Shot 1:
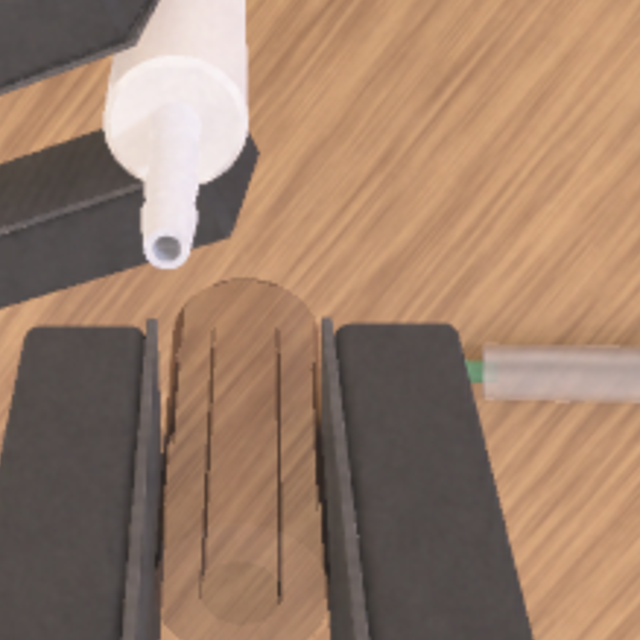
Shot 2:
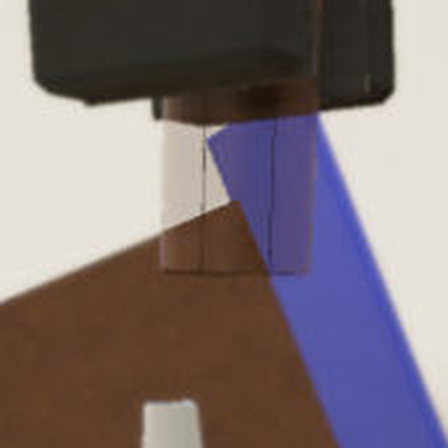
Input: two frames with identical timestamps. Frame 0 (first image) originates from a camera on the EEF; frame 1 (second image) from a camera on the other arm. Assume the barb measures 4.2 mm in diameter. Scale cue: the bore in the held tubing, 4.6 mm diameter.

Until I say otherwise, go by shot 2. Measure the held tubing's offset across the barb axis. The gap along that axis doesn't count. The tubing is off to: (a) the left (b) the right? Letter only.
b
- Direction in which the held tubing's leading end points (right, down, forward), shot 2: [-0.01, 0.97, 0.24]
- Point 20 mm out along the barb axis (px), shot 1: (156, 397)
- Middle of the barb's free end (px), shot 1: (167, 248)
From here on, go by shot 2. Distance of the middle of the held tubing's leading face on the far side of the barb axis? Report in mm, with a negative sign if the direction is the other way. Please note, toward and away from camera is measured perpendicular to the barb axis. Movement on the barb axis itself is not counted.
4
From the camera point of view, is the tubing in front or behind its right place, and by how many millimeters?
Behind, 4 mm
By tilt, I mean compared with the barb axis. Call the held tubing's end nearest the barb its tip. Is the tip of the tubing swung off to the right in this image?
No.
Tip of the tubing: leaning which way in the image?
Left
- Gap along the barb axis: 8 mm
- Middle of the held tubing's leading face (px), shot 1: (245, 337)
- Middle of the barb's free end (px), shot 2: (170, 404)
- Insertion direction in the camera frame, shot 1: [0.07, -0.39, 0.92]
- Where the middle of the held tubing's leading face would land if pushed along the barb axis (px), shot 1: (244, 280)
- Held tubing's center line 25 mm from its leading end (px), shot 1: (241, 592)
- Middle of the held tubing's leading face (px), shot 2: (235, 273)
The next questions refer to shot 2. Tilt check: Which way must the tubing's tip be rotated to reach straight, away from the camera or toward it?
The tip must be rotated 3° toward the camera.
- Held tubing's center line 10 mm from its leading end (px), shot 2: (239, 116)
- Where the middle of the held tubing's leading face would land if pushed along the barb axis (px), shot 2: (239, 397)
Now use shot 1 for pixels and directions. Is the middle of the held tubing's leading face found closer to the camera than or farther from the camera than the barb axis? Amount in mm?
Farther, 2 mm
